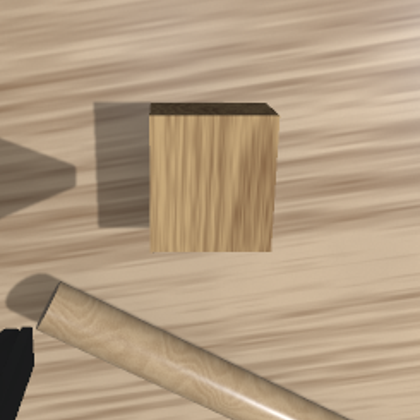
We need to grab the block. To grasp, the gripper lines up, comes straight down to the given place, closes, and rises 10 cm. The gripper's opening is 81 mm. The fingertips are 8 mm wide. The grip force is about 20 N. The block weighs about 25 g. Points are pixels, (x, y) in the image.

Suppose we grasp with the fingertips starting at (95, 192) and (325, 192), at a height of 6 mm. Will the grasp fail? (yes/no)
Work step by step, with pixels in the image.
Way in: clear.
The fingers overlap it by 16 mm from their tips.
Width at the pads: 39 mm
Once gripped, the pads press on it head-on.
Weight: about 25 g
Center of mass: (209, 176), 8 mm horizontally from the middle of where it's gripped
The pads can hold that.
Answer: no
